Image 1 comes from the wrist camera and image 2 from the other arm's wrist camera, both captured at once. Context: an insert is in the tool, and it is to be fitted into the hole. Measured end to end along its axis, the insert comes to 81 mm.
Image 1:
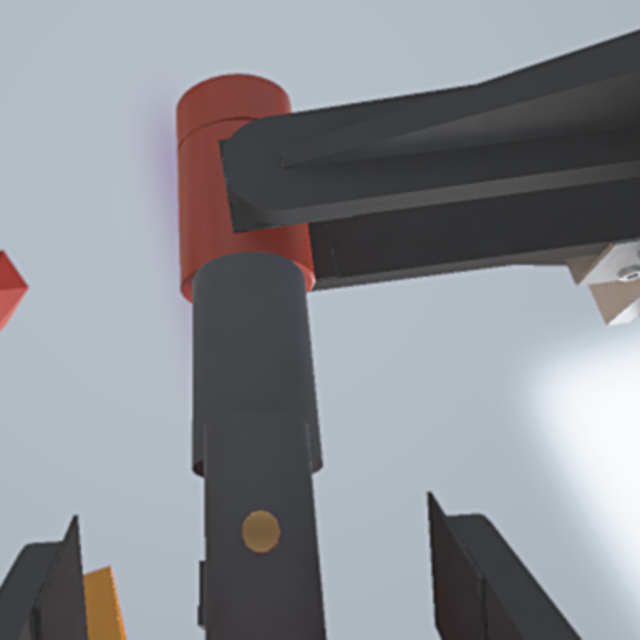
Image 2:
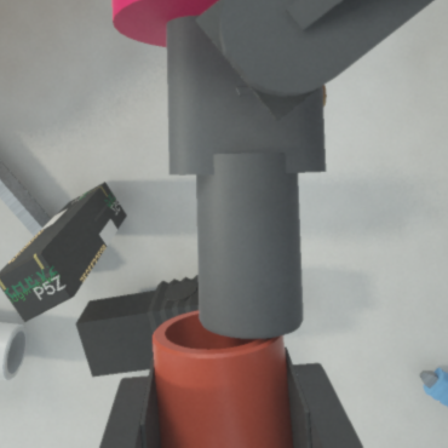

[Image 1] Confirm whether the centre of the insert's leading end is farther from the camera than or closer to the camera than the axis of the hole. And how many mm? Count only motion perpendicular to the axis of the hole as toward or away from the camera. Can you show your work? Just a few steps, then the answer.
Image 1: tip at (248, 278), hole at (247, 289)
Image 2: tip at (250, 321), hole at (217, 328)
Let g be the gap along the axis, d the offset away from image 1's camera, and s the offset to the right in image 1
s ≈ 0.3 mm
In image 1 it looks -1.5 mm out along the axis: 0.92 g + 0.4 d = -1.5
In image 2 it looks 5.2 mm across the axis (right is positive): -1.0 d + 0.02 s = 5.2
Solving: g = 0.6 mm, d = -5.2 mm
Answer: Closer, 5.2 mm

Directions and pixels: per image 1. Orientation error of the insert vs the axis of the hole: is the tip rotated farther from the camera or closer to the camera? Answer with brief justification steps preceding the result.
If it were straight, the insert would be seen about 66° from end-on
It's seen about 62° from end-on
Its back end leans 66 - 62 = 4° closer to the camera, so its tip points farther from the camera
Answer: Farther

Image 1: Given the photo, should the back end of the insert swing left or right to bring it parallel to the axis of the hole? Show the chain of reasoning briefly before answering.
Tip at (248, 278)
30 mm back along its center line: (259, 505)
If it were straight, that would be at (267, 508)
The difference has a component of 7.7 px left
At about 8.44 px/mm, that's 7.7 / 8.44 = 0.9 mm
Its back end leans asin(0.9 / 30) = 2° that way, so its tip points right
Answer: Right

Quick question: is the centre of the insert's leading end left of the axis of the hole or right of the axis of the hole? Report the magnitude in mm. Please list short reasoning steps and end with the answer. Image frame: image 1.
Tip at (248, 278), hole at (247, 289)
Gap along the axis ≈ 0.7 mm
Pushed straight in, it lands at (248, 274)
Its miss has a component of 1.7 px right
Scale that way ≈ 6.89 px/mm
Offset = 1.7 / 6.89 = 0.2 mm
Answer: Right, 0.2 mm
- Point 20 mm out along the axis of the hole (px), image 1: (258, 427)
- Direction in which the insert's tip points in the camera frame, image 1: [-0.02, -0.82, 0.57]
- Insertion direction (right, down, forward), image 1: [-0.06, -0.85, 0.52]
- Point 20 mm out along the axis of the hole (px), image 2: (206, 198)
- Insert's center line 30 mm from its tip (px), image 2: (245, 127)
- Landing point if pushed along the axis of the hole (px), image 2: (251, 326)

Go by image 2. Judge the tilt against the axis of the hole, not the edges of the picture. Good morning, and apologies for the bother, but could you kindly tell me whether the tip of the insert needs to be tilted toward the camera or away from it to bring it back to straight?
Away
